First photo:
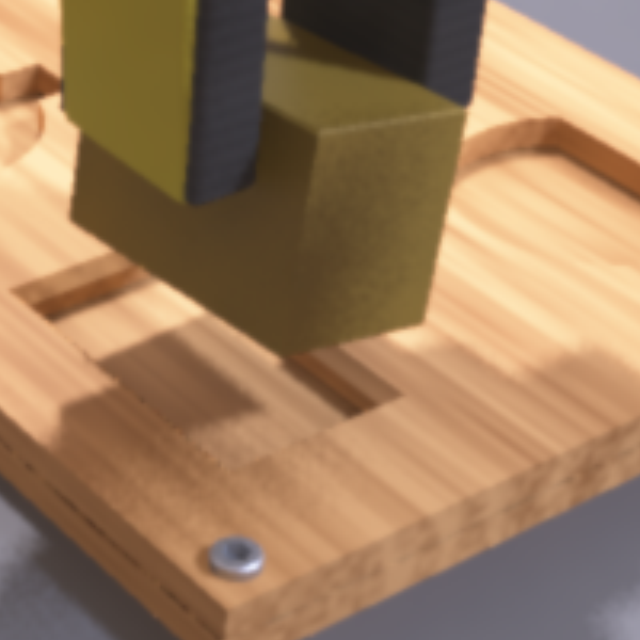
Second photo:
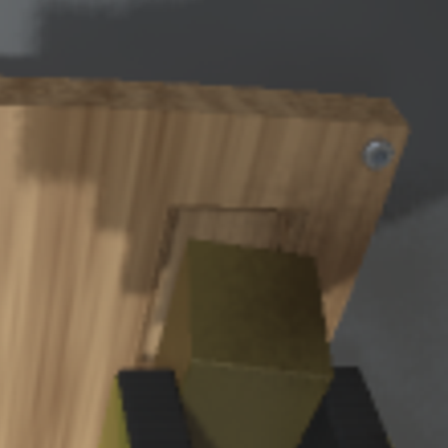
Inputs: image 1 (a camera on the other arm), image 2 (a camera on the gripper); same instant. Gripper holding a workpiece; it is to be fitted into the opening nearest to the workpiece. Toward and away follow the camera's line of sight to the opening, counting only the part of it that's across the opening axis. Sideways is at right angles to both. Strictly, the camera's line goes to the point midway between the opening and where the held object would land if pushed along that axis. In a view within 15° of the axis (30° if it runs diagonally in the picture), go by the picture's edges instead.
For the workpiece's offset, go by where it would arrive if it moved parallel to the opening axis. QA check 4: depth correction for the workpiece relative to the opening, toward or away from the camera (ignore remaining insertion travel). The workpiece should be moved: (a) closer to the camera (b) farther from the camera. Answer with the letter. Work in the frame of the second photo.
b
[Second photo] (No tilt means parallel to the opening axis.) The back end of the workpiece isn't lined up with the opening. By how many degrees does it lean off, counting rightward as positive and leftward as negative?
-11°
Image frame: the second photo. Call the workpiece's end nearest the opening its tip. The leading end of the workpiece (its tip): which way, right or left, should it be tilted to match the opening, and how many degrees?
Left, 11°
